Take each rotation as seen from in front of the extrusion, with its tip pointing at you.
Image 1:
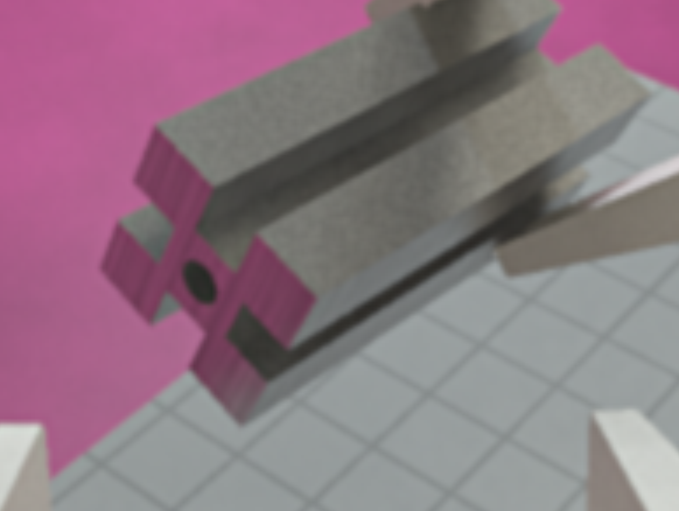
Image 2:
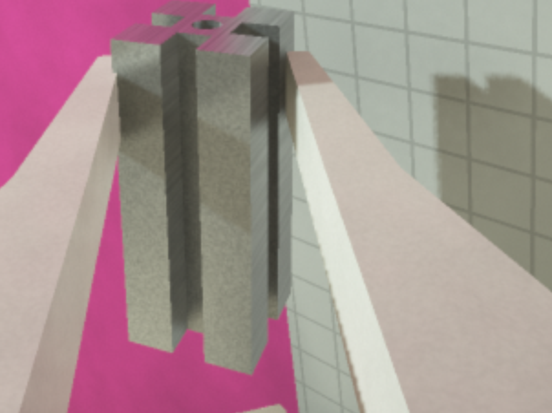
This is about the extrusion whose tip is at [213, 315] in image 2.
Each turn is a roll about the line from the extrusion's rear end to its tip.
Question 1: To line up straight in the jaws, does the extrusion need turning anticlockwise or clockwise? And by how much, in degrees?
23 degrees clockwise

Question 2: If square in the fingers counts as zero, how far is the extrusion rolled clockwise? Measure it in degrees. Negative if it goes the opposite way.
-23

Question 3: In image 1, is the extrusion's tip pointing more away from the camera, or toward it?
toward
